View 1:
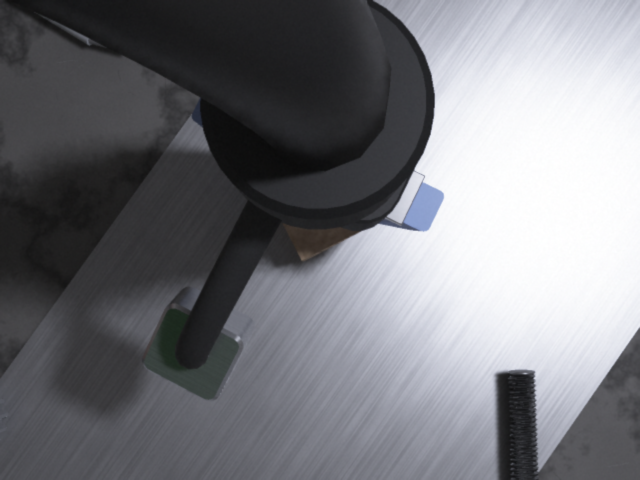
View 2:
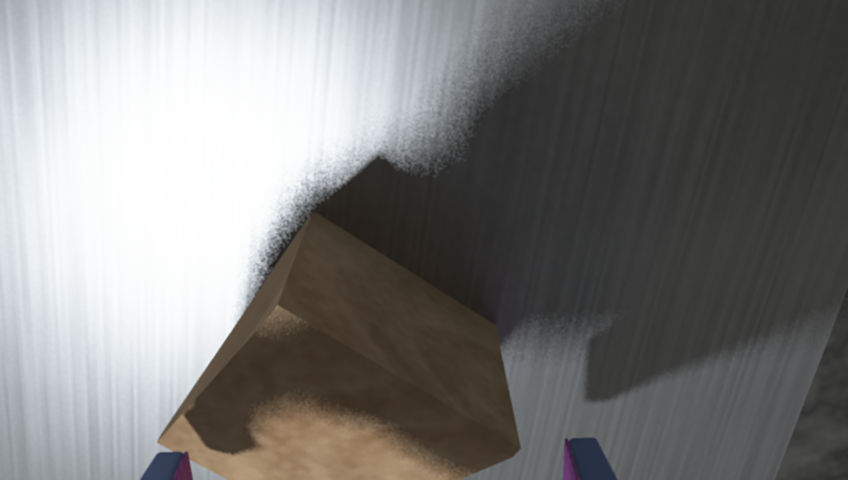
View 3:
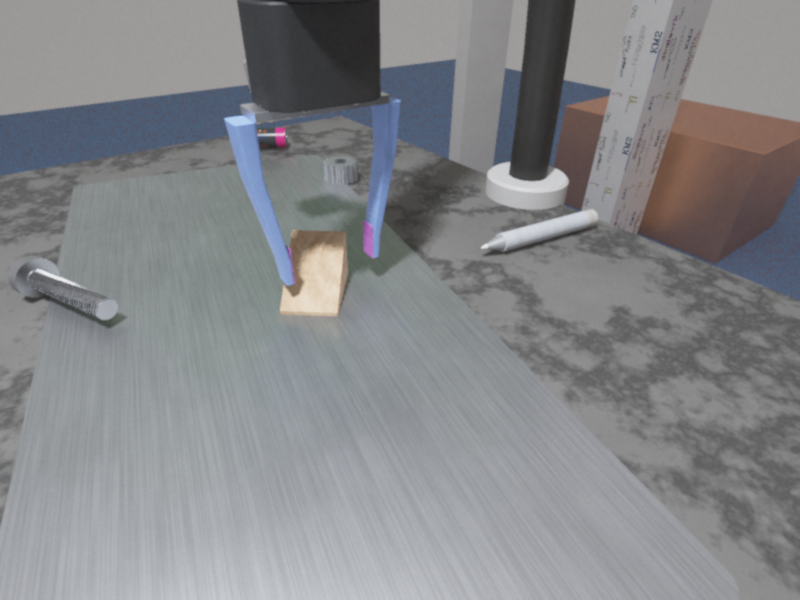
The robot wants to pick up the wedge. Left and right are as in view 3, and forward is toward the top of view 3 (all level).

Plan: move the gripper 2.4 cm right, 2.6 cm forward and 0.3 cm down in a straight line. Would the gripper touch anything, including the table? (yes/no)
yes
